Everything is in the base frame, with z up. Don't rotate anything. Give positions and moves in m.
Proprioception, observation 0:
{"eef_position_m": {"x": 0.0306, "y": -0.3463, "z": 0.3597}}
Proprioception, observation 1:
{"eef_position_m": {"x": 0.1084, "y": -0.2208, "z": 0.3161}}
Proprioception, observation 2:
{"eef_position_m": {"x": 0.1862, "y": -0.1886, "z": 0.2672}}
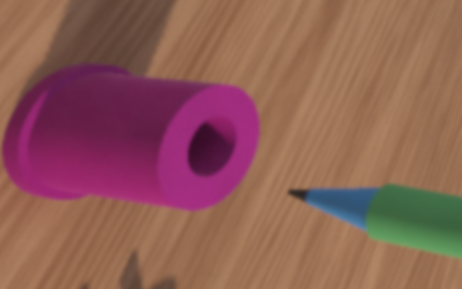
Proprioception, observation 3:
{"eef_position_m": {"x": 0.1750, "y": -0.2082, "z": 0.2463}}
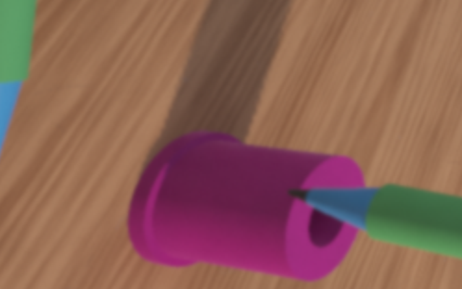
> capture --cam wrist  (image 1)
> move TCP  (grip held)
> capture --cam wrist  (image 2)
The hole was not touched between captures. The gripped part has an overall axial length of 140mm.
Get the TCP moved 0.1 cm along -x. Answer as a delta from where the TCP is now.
{"x": -0.0010, "y": 0.0000, "z": 0.0000}
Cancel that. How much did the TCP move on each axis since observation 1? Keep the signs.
{"x": 0.0666, "y": 0.0126, "z": -0.0698}
